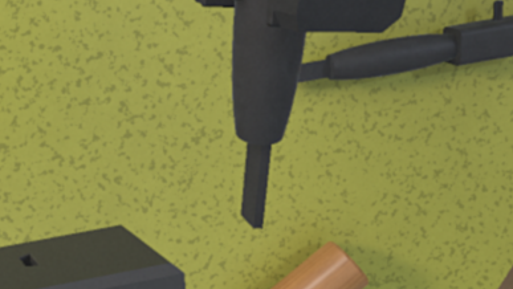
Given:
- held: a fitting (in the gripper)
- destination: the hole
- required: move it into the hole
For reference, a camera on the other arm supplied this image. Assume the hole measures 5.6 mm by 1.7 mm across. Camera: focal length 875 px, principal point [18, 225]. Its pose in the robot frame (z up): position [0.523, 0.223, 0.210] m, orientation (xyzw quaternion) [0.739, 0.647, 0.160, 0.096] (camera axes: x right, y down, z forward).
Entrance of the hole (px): [28, 260]
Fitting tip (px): [250, 221]
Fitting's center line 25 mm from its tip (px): [268, 41]
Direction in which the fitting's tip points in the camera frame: [0.06, 0.84, 0.54]
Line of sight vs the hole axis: 71°
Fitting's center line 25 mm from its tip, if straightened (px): [241, 29]
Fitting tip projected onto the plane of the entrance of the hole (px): [251, 234]
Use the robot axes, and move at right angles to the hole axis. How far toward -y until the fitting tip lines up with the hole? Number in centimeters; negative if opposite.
+2.97
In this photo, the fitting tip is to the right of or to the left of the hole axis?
Right
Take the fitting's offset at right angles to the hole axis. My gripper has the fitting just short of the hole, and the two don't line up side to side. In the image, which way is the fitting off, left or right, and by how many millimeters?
Right, 29.7 mm
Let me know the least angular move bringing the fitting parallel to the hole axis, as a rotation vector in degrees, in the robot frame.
[0, -17, 1]
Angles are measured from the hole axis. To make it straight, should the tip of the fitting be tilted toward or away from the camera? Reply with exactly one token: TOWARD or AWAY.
TOWARD
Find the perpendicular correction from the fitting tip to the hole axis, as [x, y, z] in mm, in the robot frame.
[0.2, -29.7, -2.9]
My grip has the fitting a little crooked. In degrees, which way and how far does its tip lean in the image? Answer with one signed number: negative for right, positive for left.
5°
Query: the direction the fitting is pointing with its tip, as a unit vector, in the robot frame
[0.98, -0.03, -0.21]
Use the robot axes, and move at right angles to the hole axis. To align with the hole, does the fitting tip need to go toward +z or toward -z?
-z
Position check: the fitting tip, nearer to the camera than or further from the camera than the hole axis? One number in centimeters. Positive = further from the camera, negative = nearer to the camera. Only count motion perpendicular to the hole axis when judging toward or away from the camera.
+0.33
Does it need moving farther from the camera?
No.
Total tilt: 17°
